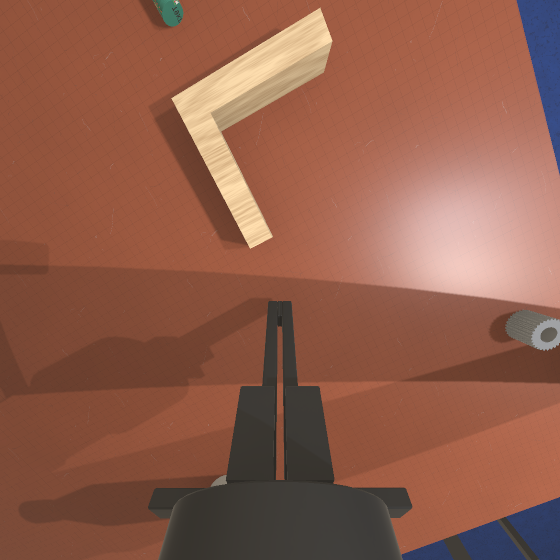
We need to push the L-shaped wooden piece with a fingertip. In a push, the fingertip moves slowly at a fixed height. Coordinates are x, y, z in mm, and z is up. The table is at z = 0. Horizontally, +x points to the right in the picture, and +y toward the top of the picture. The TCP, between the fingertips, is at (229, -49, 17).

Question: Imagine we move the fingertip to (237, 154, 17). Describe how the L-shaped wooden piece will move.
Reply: It slides, and turns counterclockwise by about 50° (seen from above).

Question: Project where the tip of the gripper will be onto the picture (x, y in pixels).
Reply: (291, 27)

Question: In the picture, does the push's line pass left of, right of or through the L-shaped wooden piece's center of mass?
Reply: Right of it
